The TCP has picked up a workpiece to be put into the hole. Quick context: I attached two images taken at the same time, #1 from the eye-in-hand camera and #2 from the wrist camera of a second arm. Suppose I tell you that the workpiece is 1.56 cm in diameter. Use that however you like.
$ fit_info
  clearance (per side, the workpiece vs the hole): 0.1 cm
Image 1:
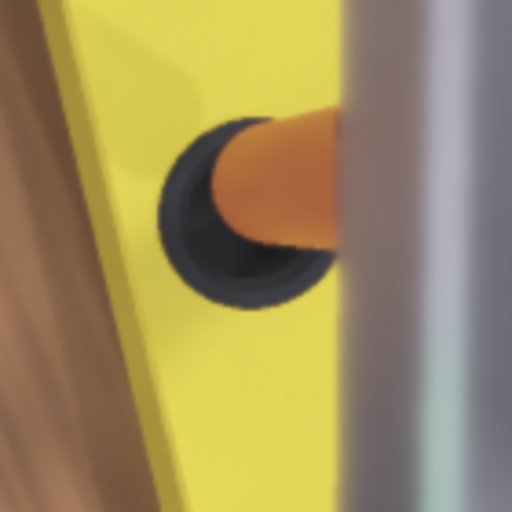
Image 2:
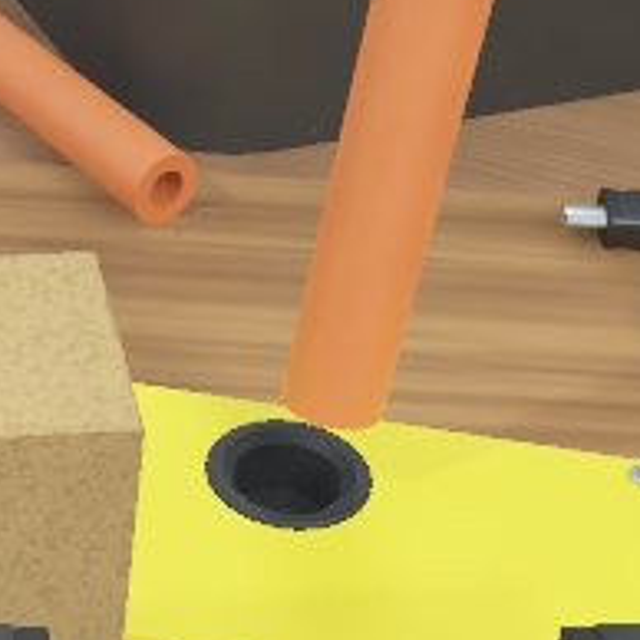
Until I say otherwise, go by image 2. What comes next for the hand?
Swing the workpiece's rear end 3 deg left and 9 deg closer to the camera, pivoting on its leading end. Move the workpiece 5 mm left and 1 mm closer to the camera. Then guide it straight in.
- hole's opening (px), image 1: [256, 214]
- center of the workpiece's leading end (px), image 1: [275, 182]
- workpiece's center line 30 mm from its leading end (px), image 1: [324, 178]
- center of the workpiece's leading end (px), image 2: [331, 404]
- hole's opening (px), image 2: [289, 469]
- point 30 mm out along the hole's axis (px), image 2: [316, 312]
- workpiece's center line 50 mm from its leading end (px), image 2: [409, 87]
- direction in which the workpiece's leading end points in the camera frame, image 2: [-0.12, 0.83, 0.54]
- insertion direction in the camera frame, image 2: [-0.03, 0.75, 0.66]
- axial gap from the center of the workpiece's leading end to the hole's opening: 13 mm
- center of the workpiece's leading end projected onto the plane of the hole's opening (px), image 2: [319, 470]
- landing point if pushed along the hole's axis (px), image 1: [241, 182]

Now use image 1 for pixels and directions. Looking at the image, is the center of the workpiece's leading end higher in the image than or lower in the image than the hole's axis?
higher
